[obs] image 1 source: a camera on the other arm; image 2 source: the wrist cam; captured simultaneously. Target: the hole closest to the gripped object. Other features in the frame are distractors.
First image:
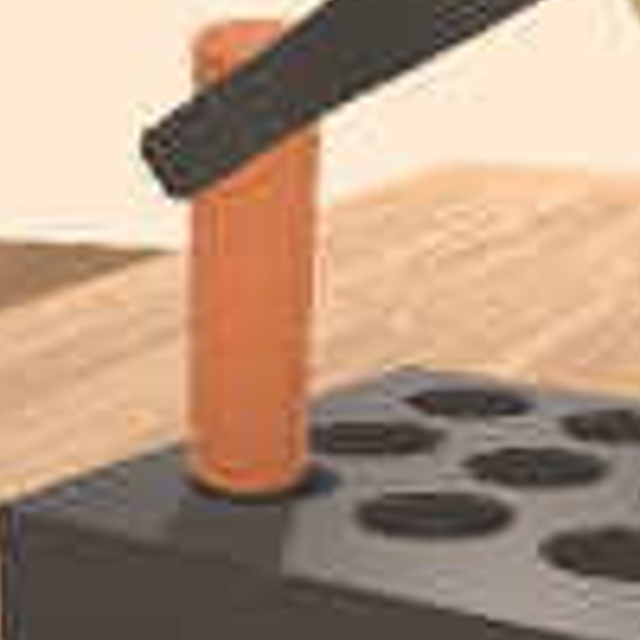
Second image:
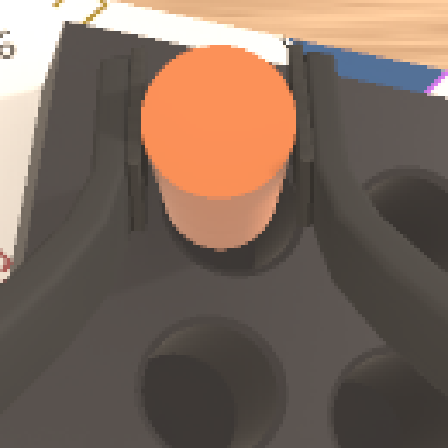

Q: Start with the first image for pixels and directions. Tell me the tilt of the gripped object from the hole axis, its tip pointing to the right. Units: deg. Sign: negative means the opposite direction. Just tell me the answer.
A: -1
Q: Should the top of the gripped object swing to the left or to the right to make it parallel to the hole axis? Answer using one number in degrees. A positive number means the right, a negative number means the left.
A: -1
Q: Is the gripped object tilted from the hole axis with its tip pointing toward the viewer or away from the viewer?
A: Away
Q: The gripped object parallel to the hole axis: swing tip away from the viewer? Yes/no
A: No
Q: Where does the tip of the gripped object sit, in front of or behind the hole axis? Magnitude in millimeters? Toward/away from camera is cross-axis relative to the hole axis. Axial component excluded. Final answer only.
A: 2.1 mm in front
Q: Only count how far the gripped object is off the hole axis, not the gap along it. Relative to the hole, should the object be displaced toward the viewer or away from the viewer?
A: Away from the viewer
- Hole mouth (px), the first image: [261, 481]
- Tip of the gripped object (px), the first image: [247, 460]
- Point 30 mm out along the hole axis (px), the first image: [260, 233]
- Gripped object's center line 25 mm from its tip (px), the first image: [251, 270]
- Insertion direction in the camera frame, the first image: [-0.04, 0.96, 0.29]
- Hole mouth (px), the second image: [234, 204]
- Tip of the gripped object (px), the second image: [220, 193]
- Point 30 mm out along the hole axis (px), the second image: [299, 130]
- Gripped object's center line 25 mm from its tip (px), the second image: [219, 164]
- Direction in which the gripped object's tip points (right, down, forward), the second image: [-0.02, 0.28, 0.96]
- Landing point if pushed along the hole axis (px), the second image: [214, 200]
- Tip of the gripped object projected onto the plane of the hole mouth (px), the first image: [248, 486]
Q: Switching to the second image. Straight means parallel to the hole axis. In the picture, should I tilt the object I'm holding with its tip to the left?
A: Yes
